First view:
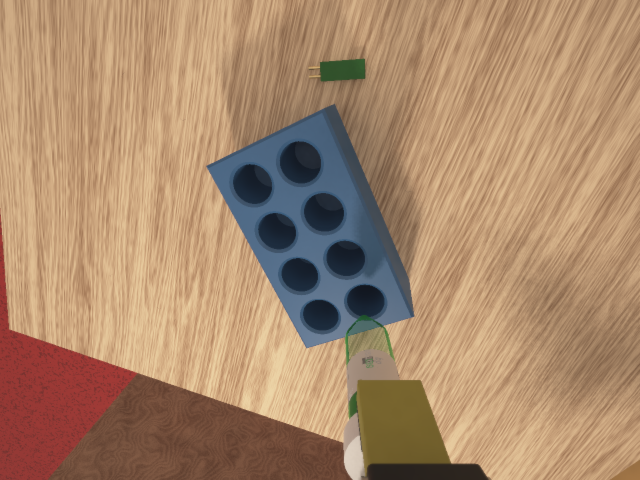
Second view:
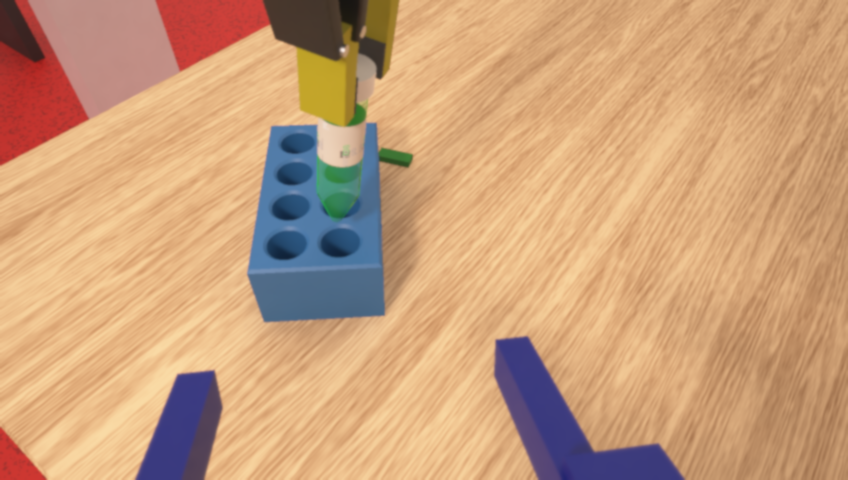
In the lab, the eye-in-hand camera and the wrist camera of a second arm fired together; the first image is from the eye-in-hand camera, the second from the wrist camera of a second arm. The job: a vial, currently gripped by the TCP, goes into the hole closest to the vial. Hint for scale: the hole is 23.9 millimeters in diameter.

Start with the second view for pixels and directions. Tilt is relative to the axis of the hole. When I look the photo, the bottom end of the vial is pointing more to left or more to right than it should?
left
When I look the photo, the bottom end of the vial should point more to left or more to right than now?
right
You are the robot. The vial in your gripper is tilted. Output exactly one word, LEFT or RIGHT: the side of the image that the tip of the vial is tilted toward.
LEFT
